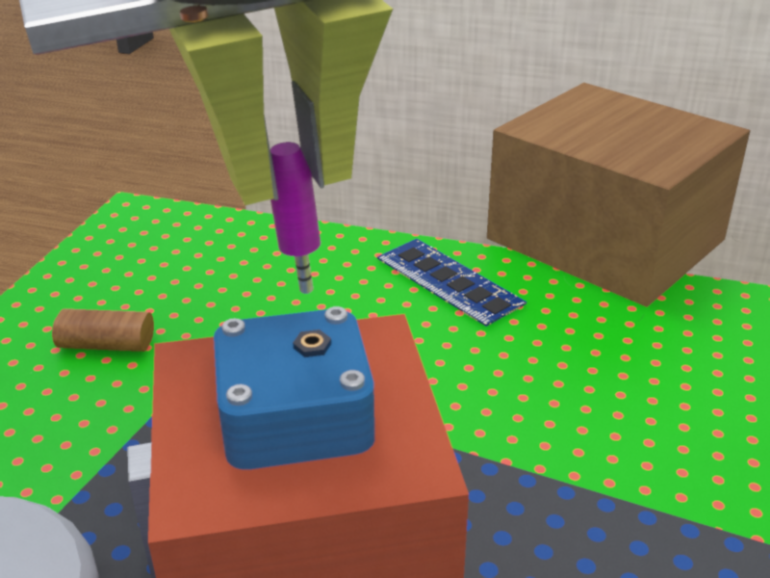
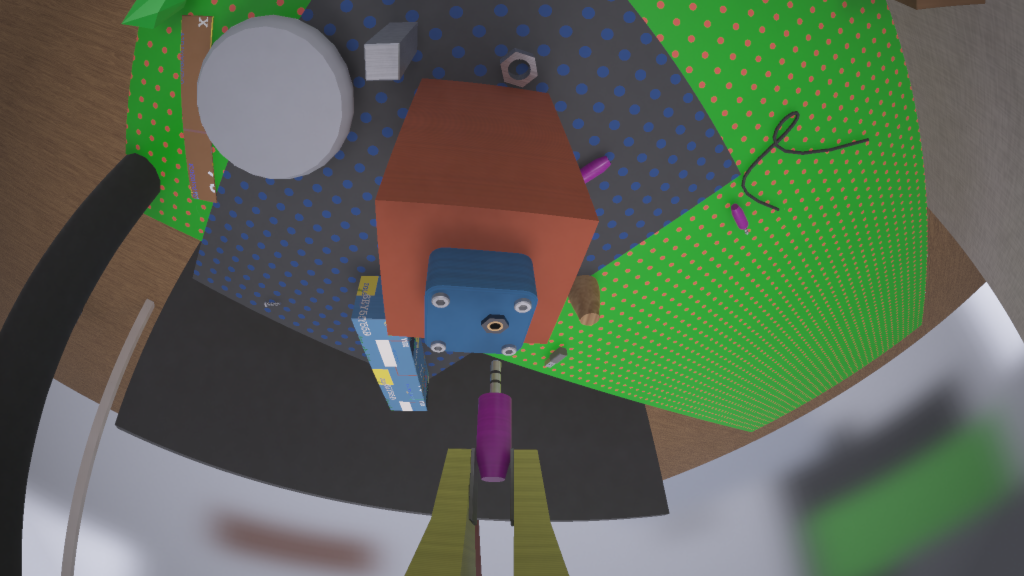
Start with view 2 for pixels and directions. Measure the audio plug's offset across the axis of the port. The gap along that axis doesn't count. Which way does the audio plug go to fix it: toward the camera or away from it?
Away from the camera, 0.7 mm.
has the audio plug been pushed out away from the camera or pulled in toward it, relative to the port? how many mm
pulled in toward the camera, 0.7 mm
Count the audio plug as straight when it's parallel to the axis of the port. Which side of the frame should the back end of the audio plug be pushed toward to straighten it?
Right
